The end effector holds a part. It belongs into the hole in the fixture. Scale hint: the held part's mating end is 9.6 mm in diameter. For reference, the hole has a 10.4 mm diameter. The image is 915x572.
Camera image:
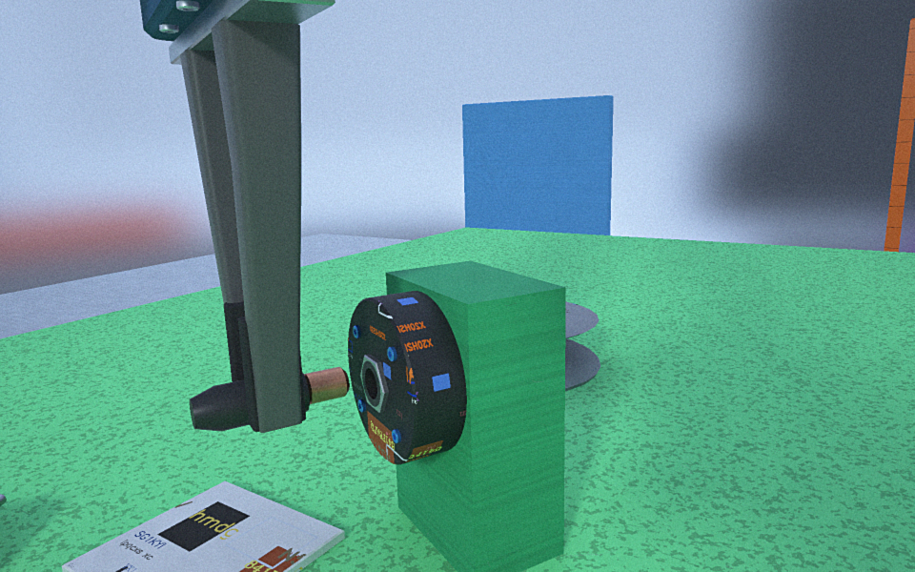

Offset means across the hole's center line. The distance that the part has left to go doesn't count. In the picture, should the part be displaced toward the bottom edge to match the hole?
Yes
